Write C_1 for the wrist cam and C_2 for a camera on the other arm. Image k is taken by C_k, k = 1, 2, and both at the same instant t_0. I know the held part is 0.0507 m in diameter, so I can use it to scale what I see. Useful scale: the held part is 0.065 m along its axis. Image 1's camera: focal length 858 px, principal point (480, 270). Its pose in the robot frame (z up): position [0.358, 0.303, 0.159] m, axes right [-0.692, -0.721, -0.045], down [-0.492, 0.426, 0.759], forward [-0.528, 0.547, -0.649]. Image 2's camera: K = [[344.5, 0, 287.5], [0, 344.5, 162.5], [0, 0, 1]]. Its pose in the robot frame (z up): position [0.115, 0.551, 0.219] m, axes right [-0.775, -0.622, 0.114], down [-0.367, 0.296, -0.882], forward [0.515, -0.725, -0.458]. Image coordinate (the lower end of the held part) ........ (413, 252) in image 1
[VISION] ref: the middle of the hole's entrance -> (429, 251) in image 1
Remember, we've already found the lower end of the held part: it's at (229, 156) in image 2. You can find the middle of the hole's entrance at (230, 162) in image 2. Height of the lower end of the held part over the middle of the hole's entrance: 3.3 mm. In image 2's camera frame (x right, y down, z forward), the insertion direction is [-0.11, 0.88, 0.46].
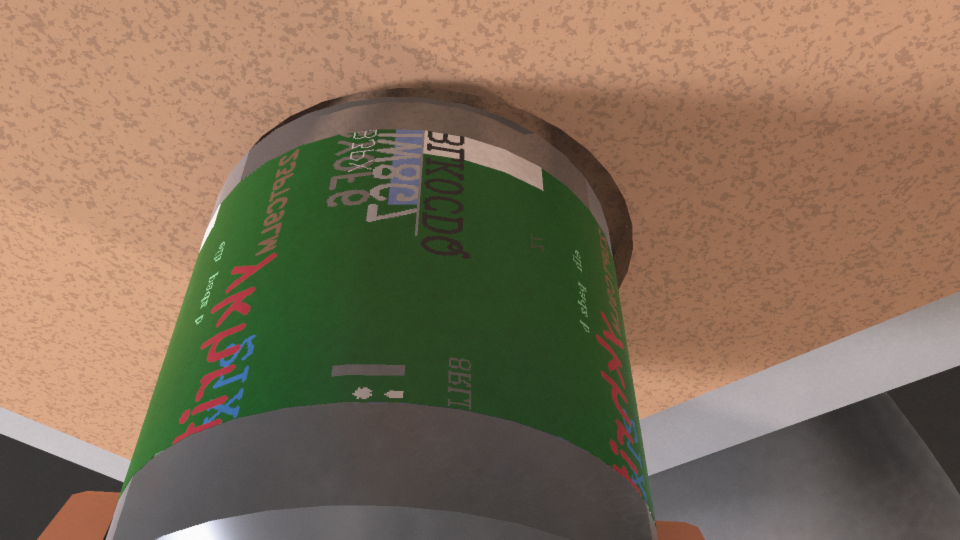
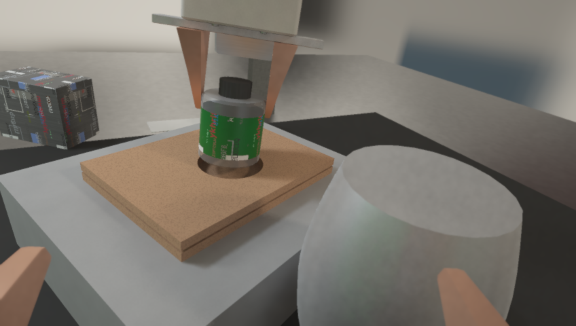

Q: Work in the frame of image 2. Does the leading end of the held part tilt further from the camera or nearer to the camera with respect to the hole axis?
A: nearer
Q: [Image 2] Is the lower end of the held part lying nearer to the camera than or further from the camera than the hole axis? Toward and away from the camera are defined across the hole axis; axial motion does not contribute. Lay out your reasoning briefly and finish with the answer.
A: Image 2: leading end at (229, 156), hole at (230, 162)
Image 1: leading end at (413, 252), hole at (429, 251)
Let g be the gap along the axis, d the offset away from image 2's camera, and s the offset to the right in image 2
s ≈ -1.6 mm
In image 2 it looks 4.5 mm out along the axis: 0.88 g + 0.47 d = 4.5
In image 1 it looks 0.3 mm out along the axis: 0.75 g - 0.66 d - 0.08 s = 0.3
Solving: g = 3.3 mm, d = 3.5 mm
=> further
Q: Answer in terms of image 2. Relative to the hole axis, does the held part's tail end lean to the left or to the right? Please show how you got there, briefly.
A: Leading end at (229, 156)
50 mm back along its center line: (234, 98)
If it were straight, that would be at (231, 99)
The difference has a component of 3.0 px to the right
At about 1.29 px/mm, that's 3.0 / 1.29 = 2.3 mm
Its tail end leans asin(2.3 / 50) = 3° that way, so its leading end points to the left
=> right
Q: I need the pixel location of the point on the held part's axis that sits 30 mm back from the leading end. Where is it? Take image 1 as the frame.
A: (398, 448)
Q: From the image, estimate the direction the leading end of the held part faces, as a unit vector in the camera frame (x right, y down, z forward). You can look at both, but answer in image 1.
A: [0.00, -0.71, 0.70]
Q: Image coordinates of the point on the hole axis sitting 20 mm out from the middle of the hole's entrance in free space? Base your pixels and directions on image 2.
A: (231, 140)
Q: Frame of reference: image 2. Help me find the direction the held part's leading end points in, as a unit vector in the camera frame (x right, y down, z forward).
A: [-0.15, 0.91, 0.38]
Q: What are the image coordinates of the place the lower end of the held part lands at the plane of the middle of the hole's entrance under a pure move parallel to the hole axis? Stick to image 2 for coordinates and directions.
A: (228, 160)
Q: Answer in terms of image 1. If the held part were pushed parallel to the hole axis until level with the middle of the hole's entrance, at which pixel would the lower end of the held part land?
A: (415, 233)
